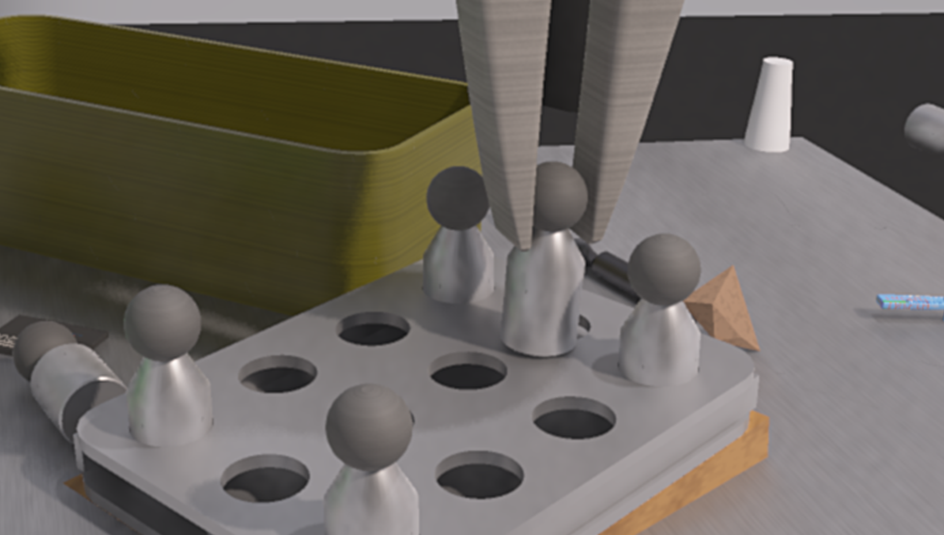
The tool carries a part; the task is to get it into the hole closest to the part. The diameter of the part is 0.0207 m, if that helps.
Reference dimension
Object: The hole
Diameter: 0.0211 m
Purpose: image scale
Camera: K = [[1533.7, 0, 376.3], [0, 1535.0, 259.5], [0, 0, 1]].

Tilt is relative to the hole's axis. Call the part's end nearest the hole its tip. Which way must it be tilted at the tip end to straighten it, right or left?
right
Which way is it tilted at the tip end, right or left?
left
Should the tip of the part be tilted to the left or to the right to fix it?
The tip should be tilted to the right.
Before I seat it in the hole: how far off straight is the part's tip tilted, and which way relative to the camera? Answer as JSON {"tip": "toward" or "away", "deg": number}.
{"tip": "toward", "deg": 2}
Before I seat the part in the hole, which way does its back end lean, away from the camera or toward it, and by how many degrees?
Away from the camera, by 2 degrees.
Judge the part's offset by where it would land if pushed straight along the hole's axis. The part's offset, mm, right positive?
-3.9 mm
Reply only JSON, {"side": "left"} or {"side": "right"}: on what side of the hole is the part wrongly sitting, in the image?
{"side": "left"}
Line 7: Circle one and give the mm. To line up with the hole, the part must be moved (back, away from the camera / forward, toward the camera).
Back, away from the camera, 10.7 mm
